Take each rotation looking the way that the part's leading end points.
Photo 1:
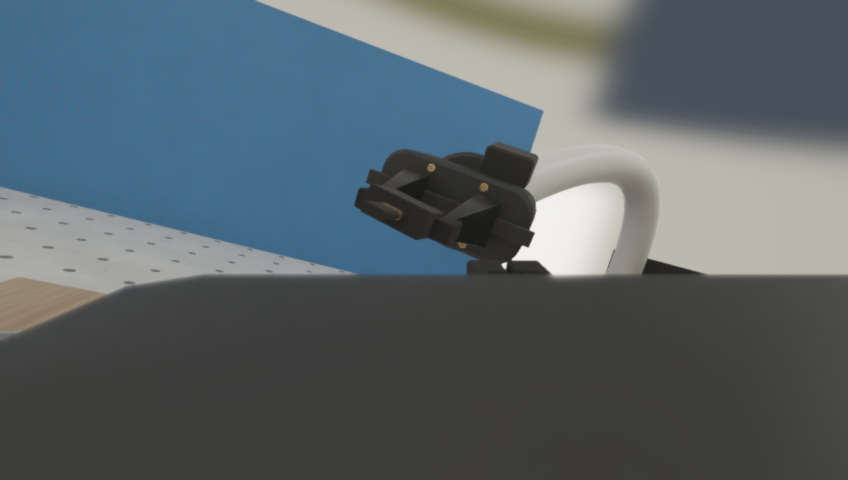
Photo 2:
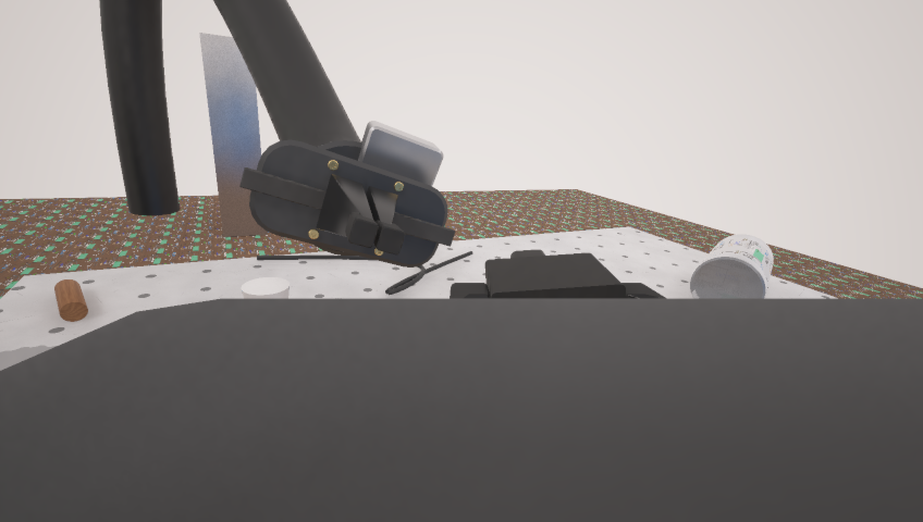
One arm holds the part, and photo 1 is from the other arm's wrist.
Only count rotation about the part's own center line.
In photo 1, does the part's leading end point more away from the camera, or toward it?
Toward
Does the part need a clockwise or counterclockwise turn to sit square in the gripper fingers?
Clockwise
